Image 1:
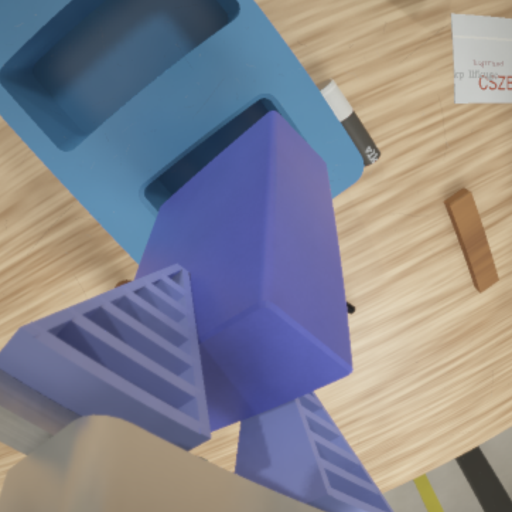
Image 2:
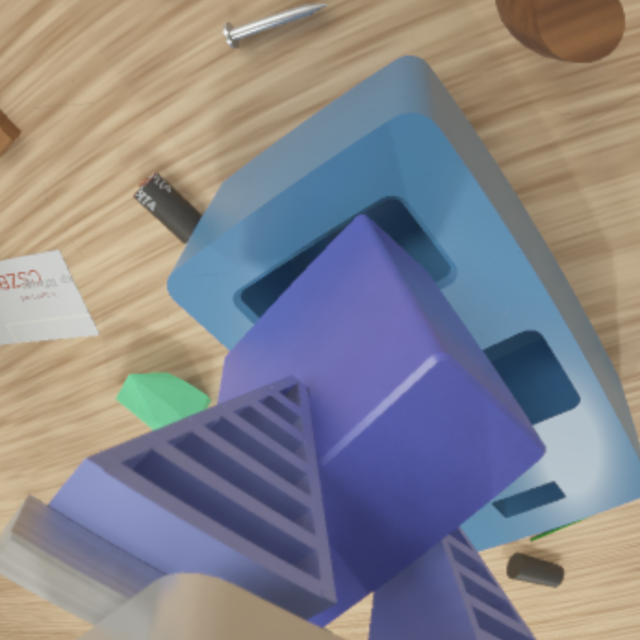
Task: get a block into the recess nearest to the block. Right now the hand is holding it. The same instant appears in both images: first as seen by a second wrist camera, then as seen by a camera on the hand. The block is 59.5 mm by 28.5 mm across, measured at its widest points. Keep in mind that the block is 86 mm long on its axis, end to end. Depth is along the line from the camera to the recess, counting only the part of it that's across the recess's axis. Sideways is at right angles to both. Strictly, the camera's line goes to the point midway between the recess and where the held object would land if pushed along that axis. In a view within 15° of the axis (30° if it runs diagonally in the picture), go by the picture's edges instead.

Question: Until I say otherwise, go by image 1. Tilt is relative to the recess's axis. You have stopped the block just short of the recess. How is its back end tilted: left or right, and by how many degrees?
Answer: Left, 16°
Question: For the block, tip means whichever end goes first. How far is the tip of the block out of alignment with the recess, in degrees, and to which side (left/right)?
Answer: 16 degrees, right
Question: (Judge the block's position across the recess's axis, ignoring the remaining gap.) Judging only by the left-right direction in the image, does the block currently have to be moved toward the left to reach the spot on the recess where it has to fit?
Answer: Yes
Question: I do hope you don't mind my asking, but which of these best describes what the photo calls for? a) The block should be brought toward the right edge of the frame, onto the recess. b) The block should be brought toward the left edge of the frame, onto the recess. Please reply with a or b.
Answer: b
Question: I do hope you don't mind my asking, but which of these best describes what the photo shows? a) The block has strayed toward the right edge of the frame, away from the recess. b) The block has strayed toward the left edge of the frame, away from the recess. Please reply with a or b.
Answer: a
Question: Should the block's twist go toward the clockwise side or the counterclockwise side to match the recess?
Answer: clockwise
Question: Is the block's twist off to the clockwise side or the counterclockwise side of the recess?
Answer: counterclockwise
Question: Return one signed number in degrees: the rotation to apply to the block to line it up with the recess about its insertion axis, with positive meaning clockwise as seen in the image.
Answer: 9
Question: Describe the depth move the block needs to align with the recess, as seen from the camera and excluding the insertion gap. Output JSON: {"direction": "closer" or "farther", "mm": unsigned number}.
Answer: {"direction": "closer", "mm": 1.3}
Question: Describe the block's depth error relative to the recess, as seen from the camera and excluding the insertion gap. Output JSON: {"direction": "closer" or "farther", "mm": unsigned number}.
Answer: {"direction": "farther", "mm": 1.3}
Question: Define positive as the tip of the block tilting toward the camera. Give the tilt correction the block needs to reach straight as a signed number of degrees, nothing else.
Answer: -11
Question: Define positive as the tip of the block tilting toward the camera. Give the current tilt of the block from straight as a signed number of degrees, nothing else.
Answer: 11
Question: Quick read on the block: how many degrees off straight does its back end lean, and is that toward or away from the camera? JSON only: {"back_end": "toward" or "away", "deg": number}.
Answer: {"back_end": "away", "deg": 11}
